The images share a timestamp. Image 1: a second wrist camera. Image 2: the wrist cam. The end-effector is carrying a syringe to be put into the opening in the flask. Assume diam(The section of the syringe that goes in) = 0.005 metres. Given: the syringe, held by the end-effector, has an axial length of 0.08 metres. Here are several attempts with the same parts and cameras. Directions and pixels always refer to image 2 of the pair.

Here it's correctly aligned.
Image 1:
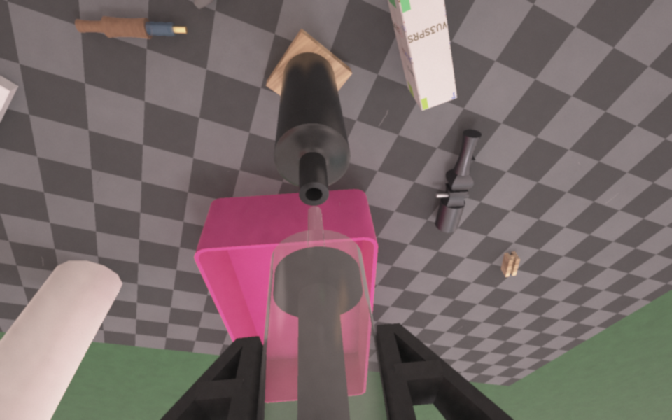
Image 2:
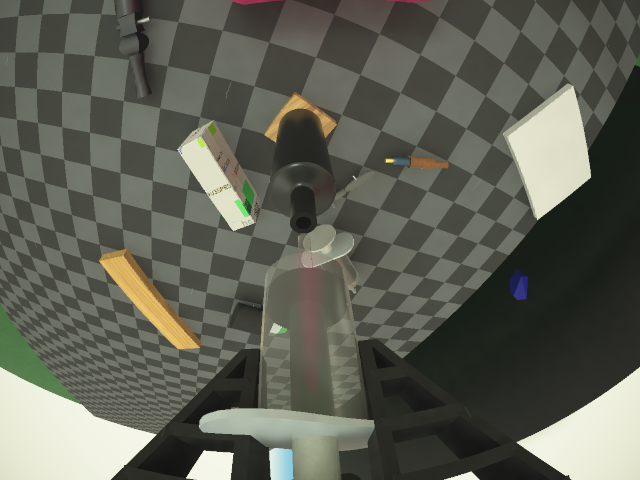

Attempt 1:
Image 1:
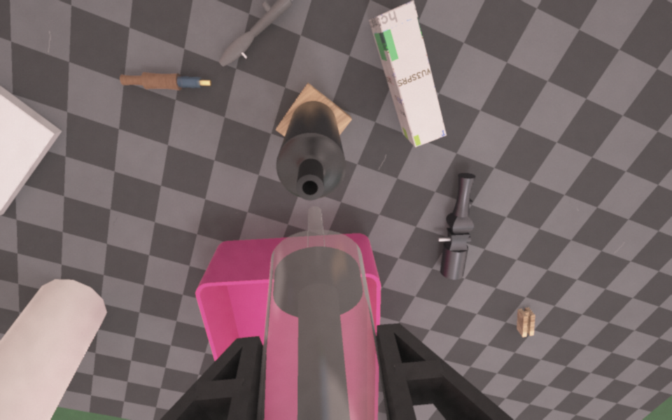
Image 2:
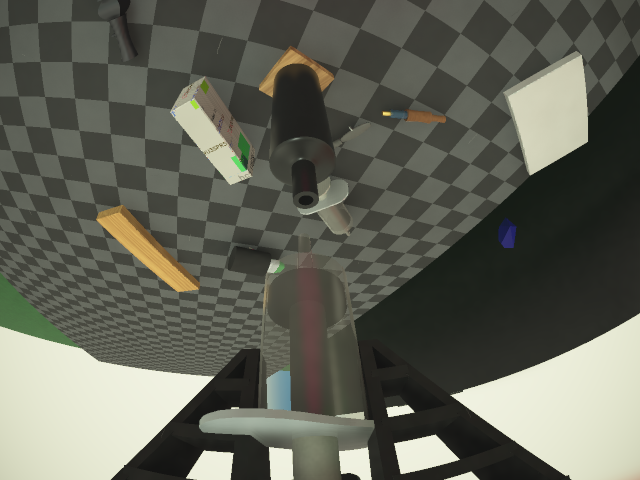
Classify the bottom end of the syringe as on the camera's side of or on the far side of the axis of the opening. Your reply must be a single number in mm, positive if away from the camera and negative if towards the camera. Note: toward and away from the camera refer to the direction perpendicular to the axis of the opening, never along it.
-0.5
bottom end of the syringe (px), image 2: [304, 237]
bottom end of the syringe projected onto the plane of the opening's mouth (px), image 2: [301, 199]

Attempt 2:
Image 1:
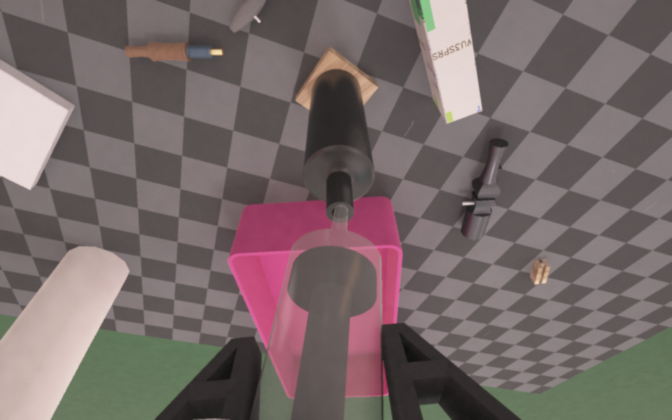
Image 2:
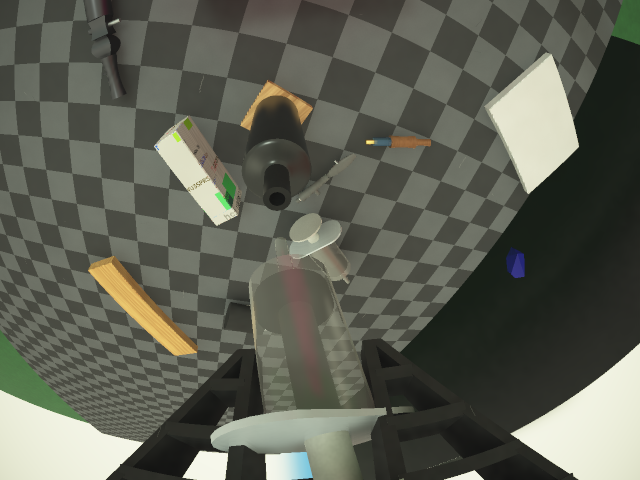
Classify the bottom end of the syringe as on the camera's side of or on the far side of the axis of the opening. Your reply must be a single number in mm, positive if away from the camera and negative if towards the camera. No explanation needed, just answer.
10.7
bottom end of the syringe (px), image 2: [280, 241]
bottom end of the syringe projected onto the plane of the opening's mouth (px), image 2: [279, 223]
